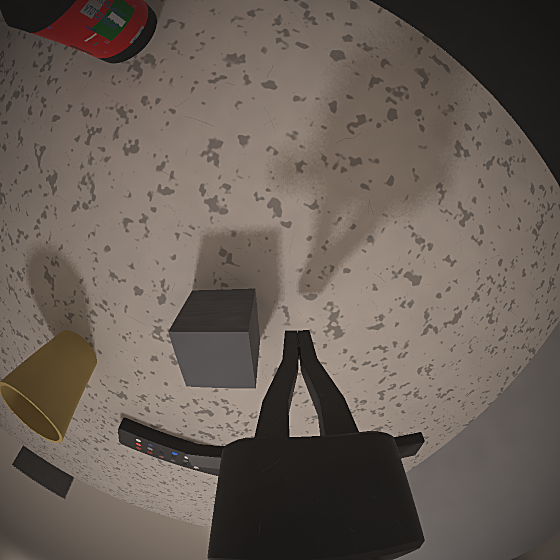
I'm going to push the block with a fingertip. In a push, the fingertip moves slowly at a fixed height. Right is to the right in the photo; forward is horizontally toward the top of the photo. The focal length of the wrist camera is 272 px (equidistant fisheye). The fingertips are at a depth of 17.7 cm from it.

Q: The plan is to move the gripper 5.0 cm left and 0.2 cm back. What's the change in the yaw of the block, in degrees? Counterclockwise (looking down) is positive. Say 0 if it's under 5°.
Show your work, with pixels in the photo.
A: The push goes from (297, 336) to (223, 338).
In the photo, it goes mostly left.
The center of mass is at (220, 336).
The push's line passes through the center of mass.
Pushing left, through the center of mass, slides it with almost no turn.
Answer: 0

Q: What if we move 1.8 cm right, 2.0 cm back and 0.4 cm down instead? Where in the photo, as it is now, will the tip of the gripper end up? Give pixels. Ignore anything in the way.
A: (320, 355)

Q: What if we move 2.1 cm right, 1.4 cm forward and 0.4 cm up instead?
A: (331, 322)
